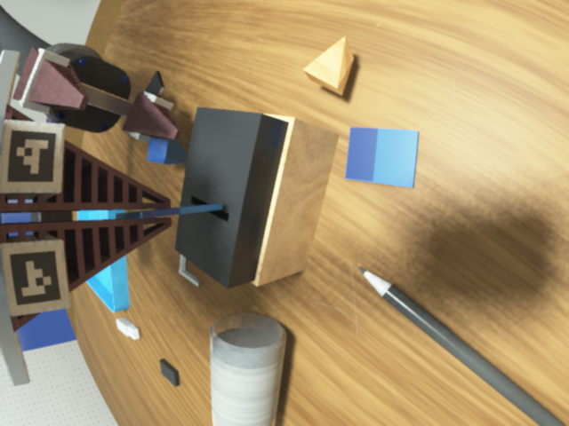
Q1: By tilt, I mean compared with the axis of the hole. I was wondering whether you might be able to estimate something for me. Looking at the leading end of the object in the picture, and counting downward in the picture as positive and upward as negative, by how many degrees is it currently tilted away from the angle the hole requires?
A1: -3°
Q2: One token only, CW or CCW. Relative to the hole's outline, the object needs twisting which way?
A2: CW
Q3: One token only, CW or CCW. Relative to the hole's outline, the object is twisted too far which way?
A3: CCW
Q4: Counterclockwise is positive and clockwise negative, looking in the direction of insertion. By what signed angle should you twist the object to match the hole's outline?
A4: -19°
